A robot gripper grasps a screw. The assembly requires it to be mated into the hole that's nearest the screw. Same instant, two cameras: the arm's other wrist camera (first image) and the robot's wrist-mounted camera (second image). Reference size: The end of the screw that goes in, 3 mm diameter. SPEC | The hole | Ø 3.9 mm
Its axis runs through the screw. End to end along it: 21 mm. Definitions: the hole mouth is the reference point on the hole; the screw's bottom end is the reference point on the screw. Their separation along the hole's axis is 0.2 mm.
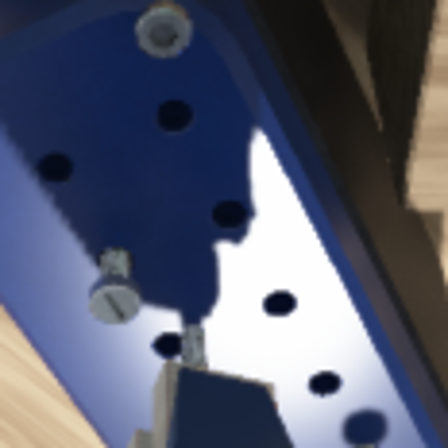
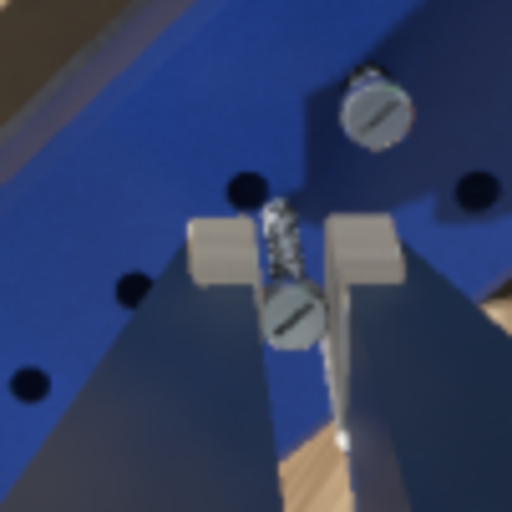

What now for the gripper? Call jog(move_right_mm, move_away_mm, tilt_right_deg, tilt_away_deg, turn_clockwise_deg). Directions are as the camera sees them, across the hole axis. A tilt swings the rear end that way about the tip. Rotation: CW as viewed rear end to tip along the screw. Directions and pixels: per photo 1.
jog(-2.9, 1.8, 0, 0, 0)
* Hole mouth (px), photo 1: (169, 345)
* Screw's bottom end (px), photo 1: (193, 334)
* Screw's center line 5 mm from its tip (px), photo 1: (195, 362)
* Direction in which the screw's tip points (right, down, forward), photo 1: [0.04, -0.71, 0.70]
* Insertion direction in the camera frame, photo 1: [0.04, -0.71, 0.70]
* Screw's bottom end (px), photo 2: (279, 214)
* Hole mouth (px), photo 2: (249, 192)
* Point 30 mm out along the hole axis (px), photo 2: (265, 346)
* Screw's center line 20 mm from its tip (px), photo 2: (292, 313)
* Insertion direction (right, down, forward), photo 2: [0.11, -0.41, 0.90]
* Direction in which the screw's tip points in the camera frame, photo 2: [0.11, -0.41, 0.90]
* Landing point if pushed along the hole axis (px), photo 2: (278, 213)
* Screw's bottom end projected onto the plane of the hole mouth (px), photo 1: (193, 333)
